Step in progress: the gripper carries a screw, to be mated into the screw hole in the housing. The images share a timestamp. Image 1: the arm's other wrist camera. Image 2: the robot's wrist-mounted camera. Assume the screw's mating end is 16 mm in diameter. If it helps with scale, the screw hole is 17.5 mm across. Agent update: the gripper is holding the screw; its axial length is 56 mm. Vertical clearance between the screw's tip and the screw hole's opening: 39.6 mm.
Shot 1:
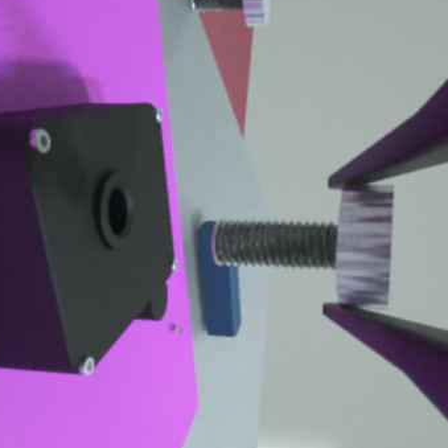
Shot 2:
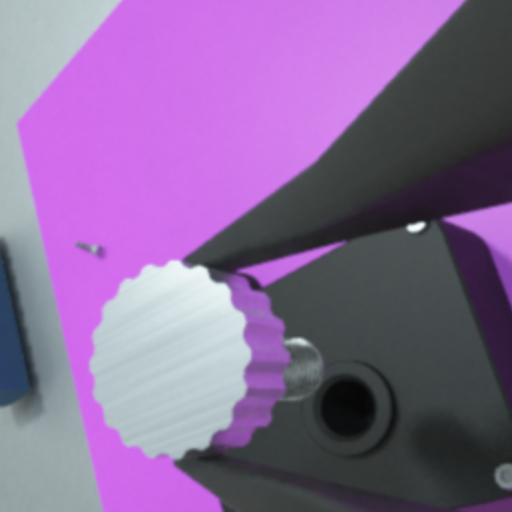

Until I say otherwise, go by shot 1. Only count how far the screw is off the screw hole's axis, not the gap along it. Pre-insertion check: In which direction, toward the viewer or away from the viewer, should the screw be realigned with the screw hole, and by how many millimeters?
Away from the viewer, 8.9 mm
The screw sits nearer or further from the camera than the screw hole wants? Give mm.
Nearer, 8.9 mm.
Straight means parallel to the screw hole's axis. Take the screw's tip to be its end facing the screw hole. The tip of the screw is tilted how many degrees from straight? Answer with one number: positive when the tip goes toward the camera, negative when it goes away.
-7°
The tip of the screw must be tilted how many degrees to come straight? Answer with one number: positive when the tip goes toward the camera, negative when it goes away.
+7°
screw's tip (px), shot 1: (219, 242)
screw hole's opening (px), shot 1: (121, 211)
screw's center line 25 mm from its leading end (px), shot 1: (291, 244)
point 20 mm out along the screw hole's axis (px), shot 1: (173, 212)
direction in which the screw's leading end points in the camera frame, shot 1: [-0.96, -0.05, 0.26]
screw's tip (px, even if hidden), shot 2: (295, 369)
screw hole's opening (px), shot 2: (343, 408)
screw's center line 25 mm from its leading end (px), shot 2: (244, 366)
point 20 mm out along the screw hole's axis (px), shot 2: (306, 408)
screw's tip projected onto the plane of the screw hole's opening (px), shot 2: (372, 374)
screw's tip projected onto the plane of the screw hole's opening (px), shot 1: (109, 238)
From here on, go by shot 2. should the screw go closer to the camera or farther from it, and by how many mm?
farther from the camera, 8.5 mm
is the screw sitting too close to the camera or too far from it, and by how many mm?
too close to the camera, 8.5 mm
